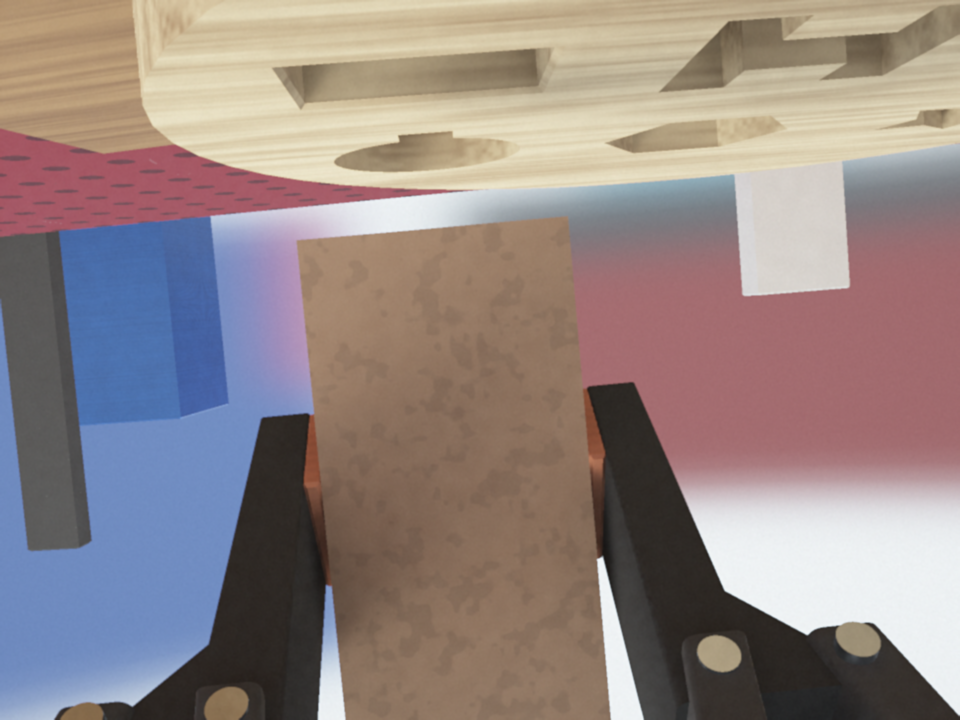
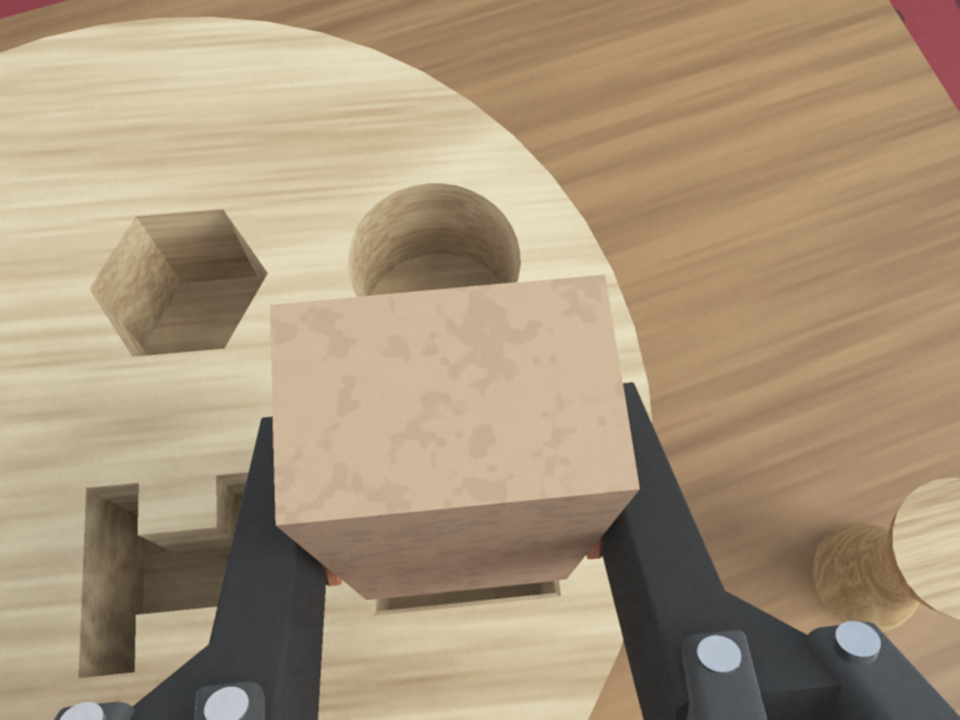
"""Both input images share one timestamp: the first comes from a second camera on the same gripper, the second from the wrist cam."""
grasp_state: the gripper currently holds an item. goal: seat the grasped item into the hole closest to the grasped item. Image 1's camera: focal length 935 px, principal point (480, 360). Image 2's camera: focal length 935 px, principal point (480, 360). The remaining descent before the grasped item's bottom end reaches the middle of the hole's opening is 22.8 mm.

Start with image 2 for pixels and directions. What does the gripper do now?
It's lined up and straight, so guide it straight in.
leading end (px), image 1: (433, 235)
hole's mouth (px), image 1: (421, 81)
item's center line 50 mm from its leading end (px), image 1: (464, 563)
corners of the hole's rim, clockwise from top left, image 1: (279, 68), (557, 48), (538, 91), (305, 109)
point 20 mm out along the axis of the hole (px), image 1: (432, 216)
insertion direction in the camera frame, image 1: [-0.08, -1.00, -0.05]
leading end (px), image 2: (460, 524)
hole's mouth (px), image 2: (460, 542)
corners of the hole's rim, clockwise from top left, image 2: (368, 493), (541, 476), (556, 592), (375, 611)
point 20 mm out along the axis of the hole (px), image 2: (460, 526)
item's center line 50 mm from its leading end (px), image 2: (455, 464)
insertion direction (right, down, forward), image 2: [-0.01, 0.34, 0.94]
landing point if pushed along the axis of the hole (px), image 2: (461, 542)
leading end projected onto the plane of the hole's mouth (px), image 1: (420, 81)
